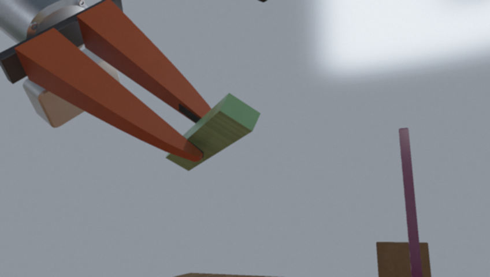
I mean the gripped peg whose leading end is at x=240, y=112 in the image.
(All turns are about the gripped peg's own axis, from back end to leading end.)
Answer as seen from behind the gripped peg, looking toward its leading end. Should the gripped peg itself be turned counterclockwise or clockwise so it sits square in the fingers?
Counterclockwise
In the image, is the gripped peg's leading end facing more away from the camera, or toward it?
Toward
